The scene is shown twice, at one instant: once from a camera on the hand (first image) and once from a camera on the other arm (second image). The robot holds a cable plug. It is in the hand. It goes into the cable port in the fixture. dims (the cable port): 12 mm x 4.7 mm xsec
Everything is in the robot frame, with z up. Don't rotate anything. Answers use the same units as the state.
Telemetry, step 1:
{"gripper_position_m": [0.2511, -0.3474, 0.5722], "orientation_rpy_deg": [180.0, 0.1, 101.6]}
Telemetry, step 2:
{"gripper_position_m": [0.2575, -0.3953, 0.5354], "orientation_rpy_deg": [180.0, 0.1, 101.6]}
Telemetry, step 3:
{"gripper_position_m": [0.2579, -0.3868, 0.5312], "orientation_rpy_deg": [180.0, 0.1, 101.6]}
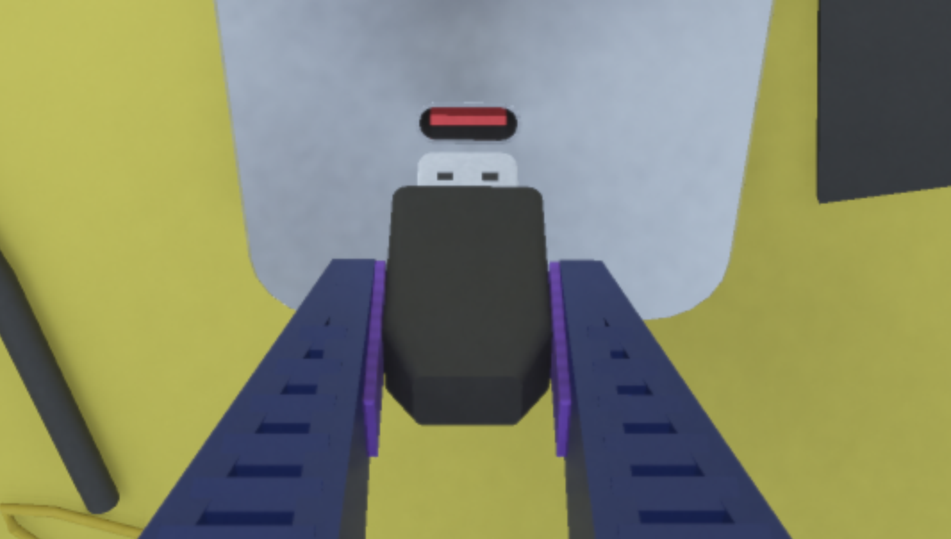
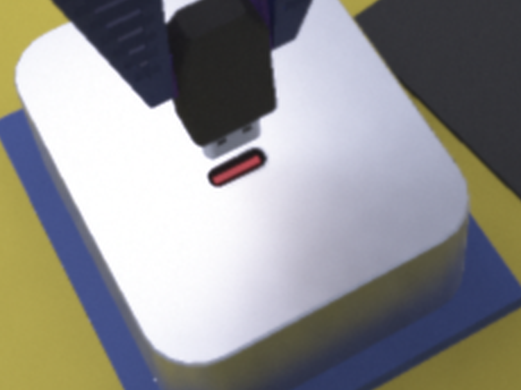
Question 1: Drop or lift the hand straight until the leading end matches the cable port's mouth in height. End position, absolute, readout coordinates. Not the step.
[0.2579, -0.3868, 0.5214]
